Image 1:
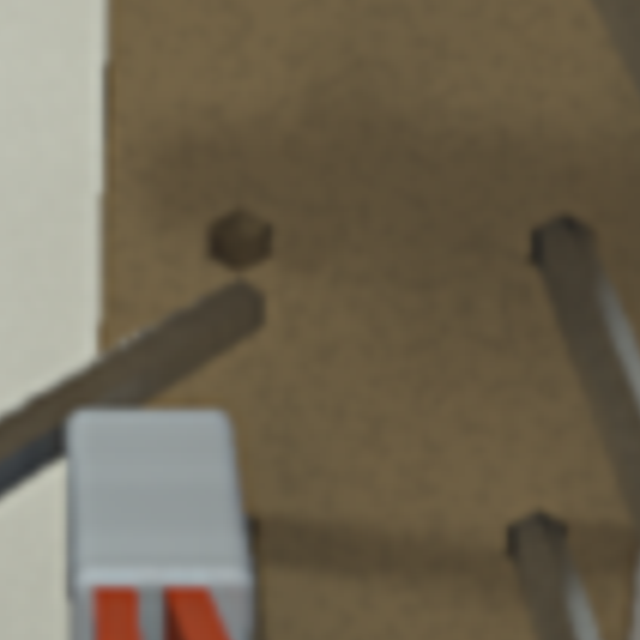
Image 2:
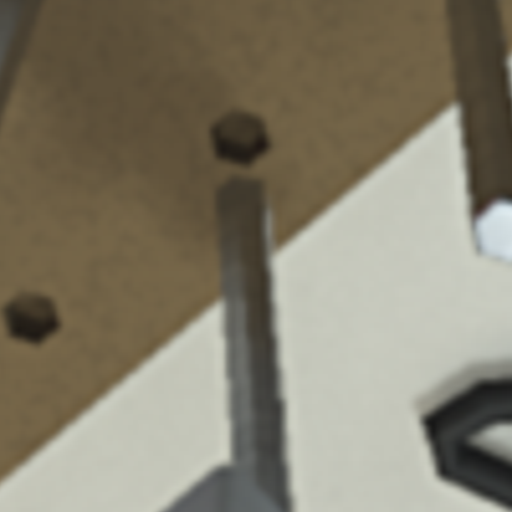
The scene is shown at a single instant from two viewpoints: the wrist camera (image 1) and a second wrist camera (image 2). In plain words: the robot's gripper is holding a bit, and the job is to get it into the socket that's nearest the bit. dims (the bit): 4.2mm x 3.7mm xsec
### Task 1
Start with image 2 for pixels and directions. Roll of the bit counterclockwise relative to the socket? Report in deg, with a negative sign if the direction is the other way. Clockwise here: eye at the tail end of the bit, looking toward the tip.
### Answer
1
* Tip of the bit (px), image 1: [239, 307]
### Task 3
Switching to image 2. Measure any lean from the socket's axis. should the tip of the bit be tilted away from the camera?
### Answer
yes
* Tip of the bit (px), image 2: [242, 192]
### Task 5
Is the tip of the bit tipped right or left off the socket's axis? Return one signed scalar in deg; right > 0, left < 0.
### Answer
-7
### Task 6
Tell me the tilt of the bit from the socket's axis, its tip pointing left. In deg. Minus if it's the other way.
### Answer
7
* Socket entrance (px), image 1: [239, 241]
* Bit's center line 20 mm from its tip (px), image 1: [145, 365]
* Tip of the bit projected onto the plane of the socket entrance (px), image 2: [247, 141]
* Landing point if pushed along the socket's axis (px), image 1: [231, 243]
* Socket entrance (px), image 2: [240, 138]
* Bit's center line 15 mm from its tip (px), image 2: [252, 340]
